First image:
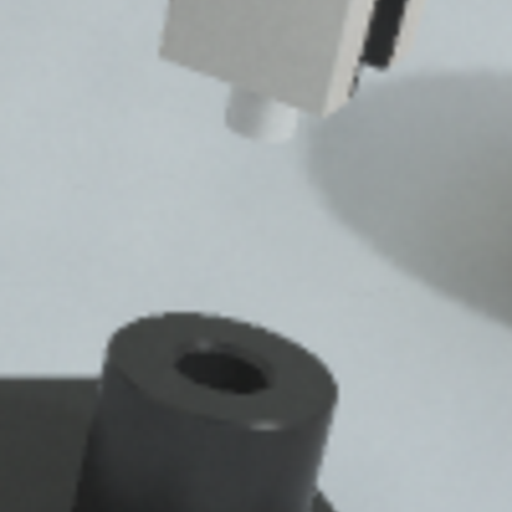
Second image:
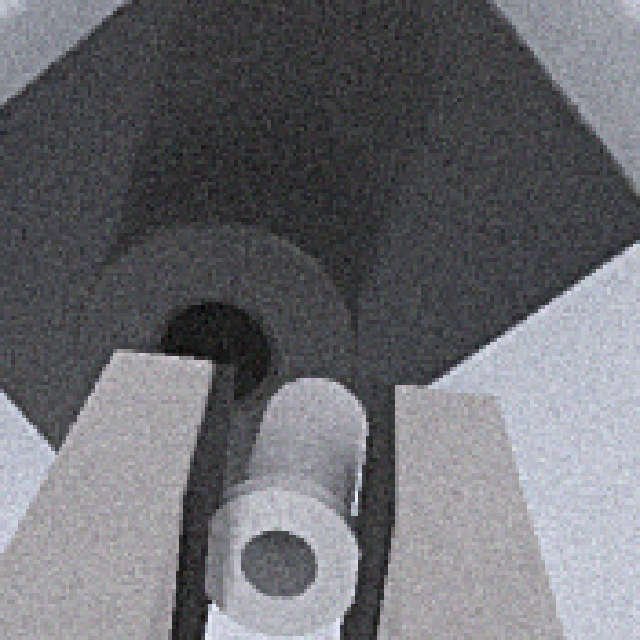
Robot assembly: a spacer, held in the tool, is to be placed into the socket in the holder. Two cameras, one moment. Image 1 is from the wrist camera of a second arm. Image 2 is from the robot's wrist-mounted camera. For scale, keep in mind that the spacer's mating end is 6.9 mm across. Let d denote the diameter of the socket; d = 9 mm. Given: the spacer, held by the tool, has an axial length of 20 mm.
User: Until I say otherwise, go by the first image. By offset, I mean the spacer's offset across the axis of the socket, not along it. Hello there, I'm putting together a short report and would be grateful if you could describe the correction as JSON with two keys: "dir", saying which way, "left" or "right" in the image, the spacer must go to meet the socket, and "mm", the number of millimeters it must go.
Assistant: {"dir": "right", "mm": 1.8}
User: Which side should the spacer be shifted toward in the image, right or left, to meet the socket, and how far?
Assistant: Right, 1.8 mm
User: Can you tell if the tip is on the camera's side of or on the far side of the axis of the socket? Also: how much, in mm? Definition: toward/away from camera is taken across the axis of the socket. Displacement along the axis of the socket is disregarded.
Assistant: 9.5 mm to the far side
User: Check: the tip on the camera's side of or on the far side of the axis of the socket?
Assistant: far side
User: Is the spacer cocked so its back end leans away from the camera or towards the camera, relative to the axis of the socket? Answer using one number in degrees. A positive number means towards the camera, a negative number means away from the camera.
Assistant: 4
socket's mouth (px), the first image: (223, 366)
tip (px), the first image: (259, 125)
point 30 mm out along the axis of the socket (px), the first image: (288, 83)
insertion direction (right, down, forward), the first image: [-0.16, 0.88, 0.44]
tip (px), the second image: (315, 425)
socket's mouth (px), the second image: (213, 357)
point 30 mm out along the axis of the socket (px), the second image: (169, 526)
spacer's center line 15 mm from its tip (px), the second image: (289, 524)
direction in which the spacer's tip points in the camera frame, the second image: [0.19, -0.32, 0.93]
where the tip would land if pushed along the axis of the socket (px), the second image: (325, 317)
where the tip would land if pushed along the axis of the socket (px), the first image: (214, 321)
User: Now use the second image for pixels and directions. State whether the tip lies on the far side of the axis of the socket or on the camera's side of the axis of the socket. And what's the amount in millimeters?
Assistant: 5.1 mm to the camera's side
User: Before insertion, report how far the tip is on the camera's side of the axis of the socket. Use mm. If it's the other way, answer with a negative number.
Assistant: 5.1
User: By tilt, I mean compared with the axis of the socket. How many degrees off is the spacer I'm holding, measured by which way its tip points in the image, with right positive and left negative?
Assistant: 4°
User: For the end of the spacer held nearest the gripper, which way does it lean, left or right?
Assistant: left
